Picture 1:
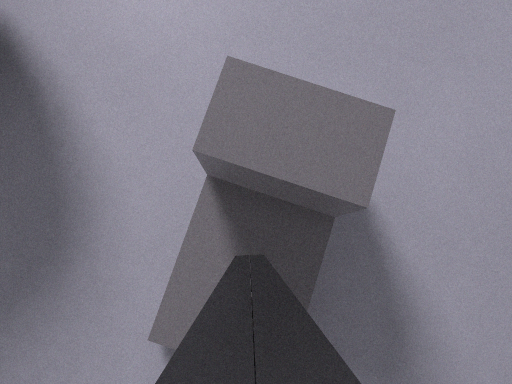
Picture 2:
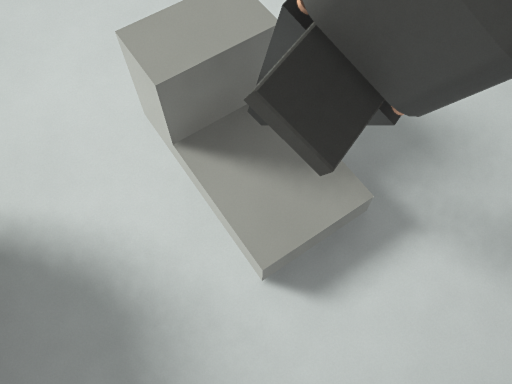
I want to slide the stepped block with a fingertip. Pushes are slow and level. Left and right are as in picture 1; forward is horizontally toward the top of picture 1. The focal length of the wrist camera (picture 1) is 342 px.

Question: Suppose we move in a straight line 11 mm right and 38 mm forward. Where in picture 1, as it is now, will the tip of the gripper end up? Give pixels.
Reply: (281, 152)

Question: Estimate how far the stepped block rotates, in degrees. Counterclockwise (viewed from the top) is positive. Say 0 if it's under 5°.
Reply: 0
